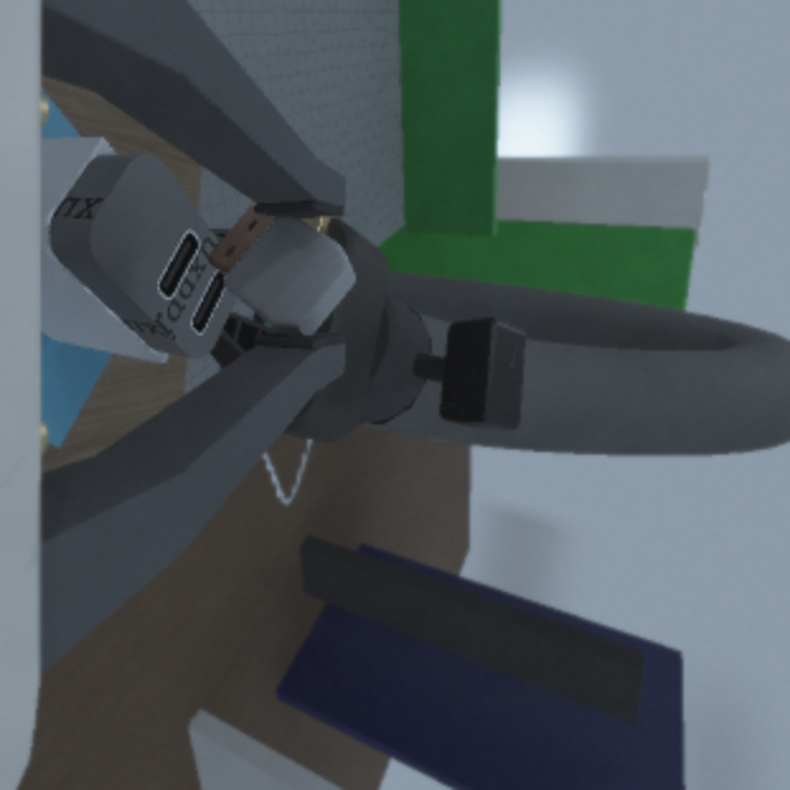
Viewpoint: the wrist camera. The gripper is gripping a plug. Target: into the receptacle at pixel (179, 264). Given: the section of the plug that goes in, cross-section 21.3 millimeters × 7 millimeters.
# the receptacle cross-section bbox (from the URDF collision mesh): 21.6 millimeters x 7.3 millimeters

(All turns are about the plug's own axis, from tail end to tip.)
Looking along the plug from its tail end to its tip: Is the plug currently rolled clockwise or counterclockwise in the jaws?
Clockwise

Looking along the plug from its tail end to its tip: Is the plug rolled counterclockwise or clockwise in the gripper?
Clockwise

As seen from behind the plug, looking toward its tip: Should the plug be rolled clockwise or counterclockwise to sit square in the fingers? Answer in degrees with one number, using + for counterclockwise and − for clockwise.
28

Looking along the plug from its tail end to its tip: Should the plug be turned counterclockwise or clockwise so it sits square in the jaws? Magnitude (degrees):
Counterclockwise, 28°
